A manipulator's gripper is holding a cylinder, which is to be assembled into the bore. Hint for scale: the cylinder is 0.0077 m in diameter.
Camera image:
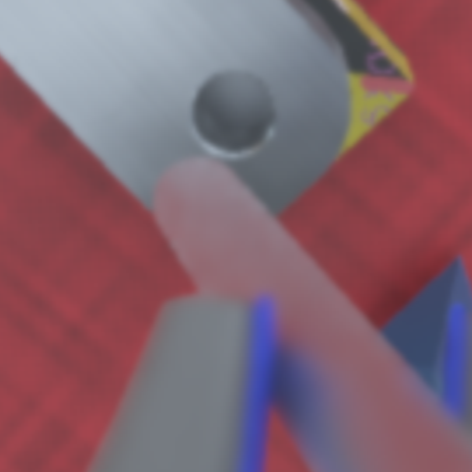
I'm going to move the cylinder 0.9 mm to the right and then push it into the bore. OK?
Not yet. Tilt the cylinder's tail end 14° to the left, pivoting on its leading end. Then make that move, and guide it straight in.
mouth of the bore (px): (232, 113)
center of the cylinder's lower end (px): (197, 201)
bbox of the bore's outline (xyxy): [191, 72, 274, 154]
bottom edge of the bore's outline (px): (233, 154)
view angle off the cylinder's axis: 17°
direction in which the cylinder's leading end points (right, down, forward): [-0.24, -0.15, 0.96]
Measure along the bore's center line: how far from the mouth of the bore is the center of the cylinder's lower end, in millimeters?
Unclear from nearly end-on: probably 36 to 55 mm. A look from the side would help.
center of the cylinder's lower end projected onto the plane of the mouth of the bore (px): (224, 113)
